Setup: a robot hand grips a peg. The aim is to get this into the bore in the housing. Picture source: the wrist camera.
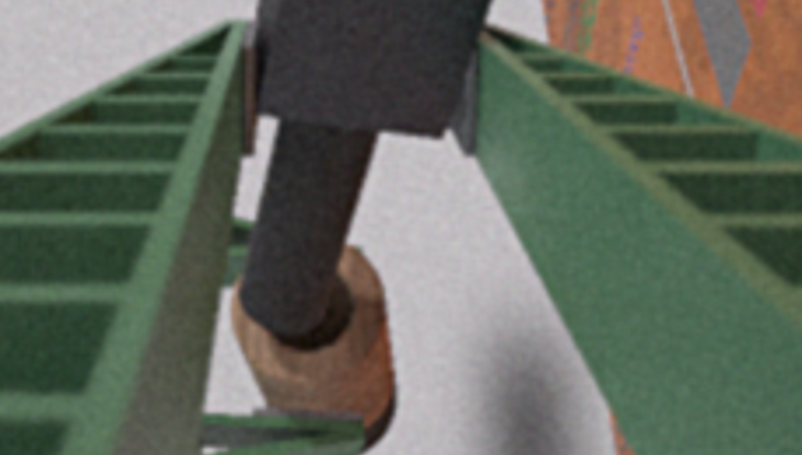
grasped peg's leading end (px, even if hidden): (280, 305)
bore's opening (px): (307, 305)
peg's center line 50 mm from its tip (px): (344, 68)
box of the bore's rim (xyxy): [262, 263, 352, 349]
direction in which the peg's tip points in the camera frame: [-0.18, 0.80, 0.58]
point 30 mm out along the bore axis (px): (285, 226)
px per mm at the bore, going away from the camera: 5.5
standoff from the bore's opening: 4 mm
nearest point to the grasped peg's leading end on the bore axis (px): (304, 296)
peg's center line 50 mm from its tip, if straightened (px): (229, 155)
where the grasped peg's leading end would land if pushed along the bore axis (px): (283, 314)

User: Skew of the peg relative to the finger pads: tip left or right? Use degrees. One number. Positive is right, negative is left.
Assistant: -11

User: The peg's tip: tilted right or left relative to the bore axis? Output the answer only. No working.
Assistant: left

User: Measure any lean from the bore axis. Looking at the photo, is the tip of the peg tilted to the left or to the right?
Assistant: To the left.

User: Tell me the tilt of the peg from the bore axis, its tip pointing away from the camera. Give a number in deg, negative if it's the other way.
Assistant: -14

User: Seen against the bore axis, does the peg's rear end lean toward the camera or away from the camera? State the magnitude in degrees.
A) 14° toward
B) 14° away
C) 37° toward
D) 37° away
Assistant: B

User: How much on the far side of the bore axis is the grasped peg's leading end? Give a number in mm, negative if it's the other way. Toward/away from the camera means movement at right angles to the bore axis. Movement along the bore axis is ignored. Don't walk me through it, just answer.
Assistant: 0
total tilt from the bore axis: 26°
